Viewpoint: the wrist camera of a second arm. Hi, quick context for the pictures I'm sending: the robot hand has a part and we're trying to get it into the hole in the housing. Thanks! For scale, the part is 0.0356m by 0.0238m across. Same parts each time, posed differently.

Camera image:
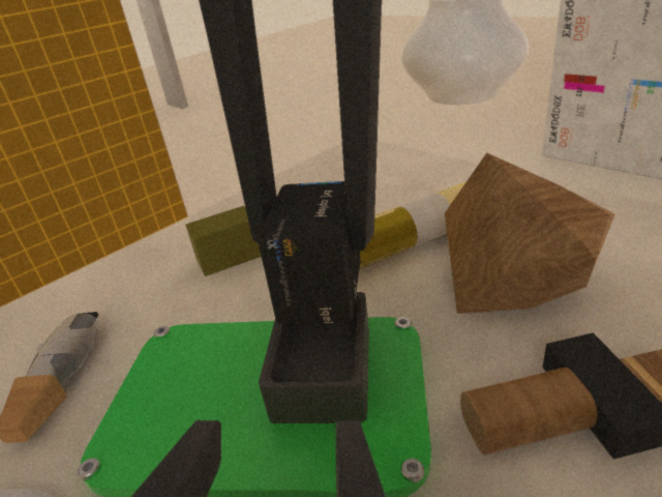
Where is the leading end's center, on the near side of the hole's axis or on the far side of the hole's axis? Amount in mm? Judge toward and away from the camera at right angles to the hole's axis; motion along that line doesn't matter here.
11.8 mm to the far side
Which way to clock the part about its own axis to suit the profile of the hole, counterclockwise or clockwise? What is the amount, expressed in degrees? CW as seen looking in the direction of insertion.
2.4° counterclockwise
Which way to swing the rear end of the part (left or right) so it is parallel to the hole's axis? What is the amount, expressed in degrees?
0.2° left
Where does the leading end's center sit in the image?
(321, 288)

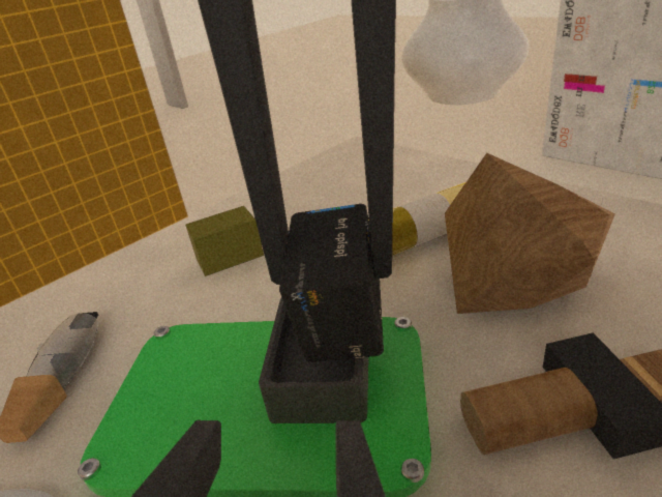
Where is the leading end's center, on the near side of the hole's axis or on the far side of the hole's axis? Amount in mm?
3.8 mm to the far side
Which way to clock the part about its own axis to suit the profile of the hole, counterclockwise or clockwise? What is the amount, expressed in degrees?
1.3° clockwise
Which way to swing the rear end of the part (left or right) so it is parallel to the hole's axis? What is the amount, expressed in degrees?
5.5° right
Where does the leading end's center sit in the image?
(344, 314)

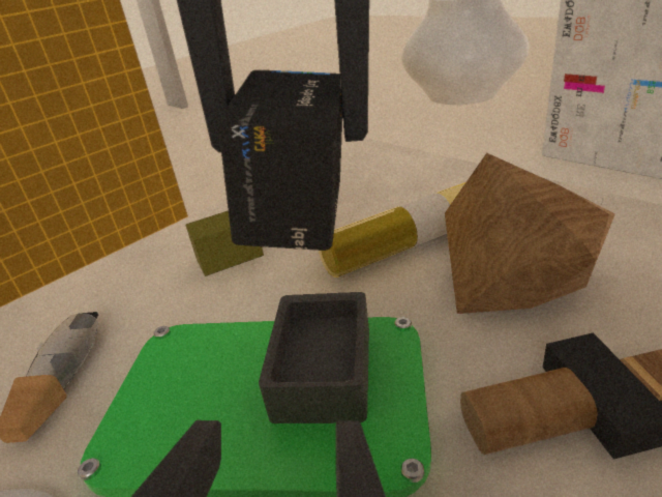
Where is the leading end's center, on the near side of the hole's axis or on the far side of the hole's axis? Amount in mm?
3.0 mm to the near side
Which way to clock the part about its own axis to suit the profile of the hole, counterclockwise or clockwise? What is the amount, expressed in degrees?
0.2° clockwise
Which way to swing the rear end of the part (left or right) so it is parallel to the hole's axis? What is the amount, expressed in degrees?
7.4° left
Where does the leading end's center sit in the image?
(291, 208)

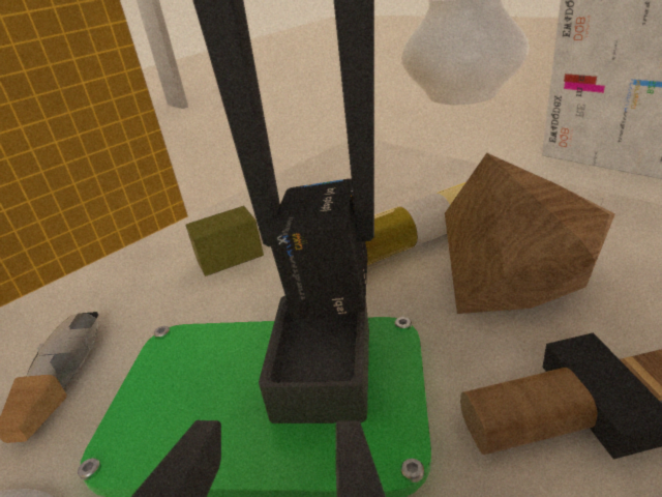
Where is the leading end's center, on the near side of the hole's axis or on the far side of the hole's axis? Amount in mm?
16.9 mm to the far side
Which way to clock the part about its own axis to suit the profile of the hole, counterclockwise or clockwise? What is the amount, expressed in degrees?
0.0°
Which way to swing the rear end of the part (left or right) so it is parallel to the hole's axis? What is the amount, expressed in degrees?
4.1° right
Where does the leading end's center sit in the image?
(332, 283)

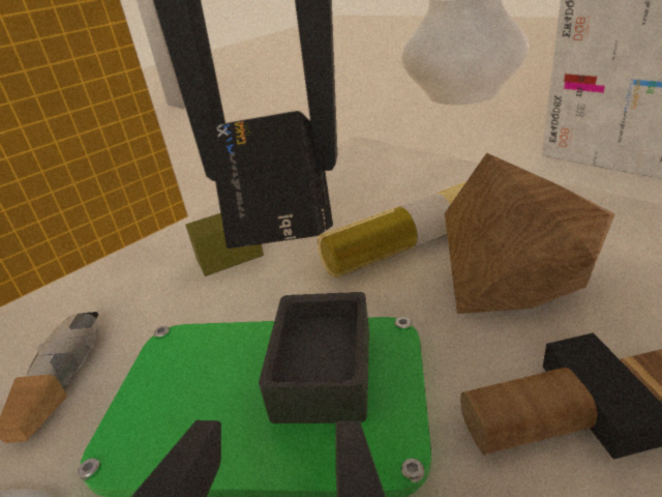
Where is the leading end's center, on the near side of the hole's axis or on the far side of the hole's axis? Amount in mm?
0.9 mm to the far side
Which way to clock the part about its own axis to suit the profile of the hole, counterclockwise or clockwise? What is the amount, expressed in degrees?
2.1° clockwise
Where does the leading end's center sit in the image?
(285, 236)

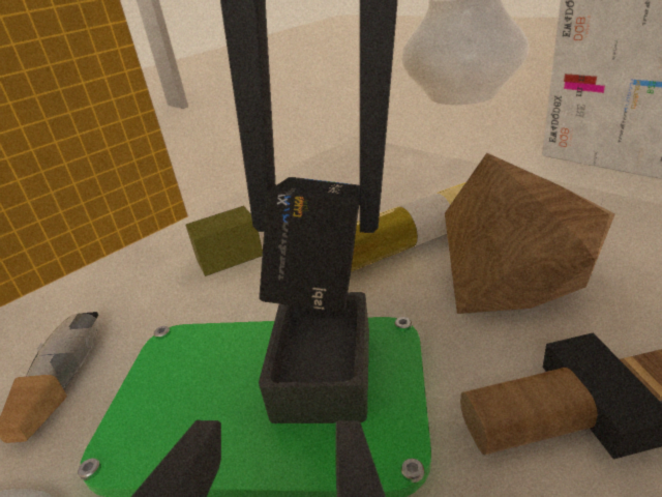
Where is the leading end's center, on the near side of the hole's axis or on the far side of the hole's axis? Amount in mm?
2.2 mm to the far side
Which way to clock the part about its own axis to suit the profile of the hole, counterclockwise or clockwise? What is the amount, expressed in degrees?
0.0°
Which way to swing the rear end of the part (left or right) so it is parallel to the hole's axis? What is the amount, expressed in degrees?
15.1° left
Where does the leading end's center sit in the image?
(309, 285)

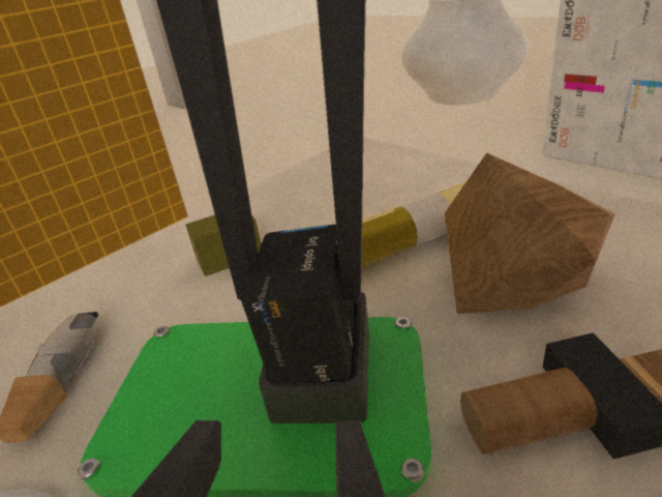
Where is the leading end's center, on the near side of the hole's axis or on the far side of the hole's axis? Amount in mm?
2.8 mm to the near side
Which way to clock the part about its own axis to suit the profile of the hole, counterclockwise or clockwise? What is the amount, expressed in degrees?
0.6° clockwise
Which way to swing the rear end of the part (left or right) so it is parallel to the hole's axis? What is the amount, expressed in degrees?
3.6° right
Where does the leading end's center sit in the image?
(315, 338)

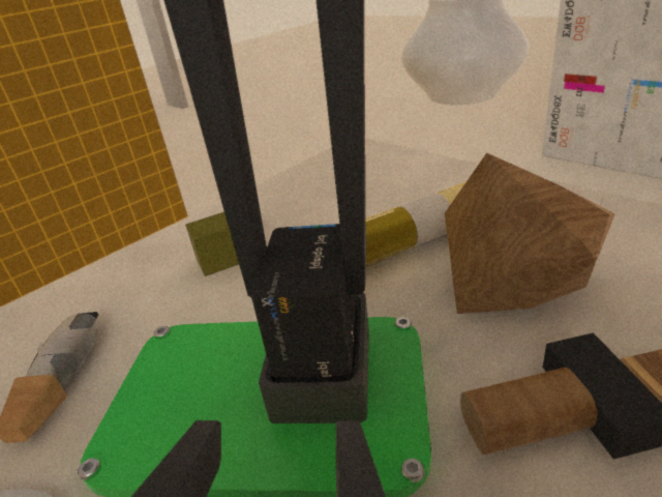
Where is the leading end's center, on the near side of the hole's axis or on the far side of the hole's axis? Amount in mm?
0.0 mm
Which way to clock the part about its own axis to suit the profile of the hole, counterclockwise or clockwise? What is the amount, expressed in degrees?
0.0°
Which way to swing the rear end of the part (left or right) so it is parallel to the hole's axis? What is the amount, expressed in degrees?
0.0°
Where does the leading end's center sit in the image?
(316, 334)
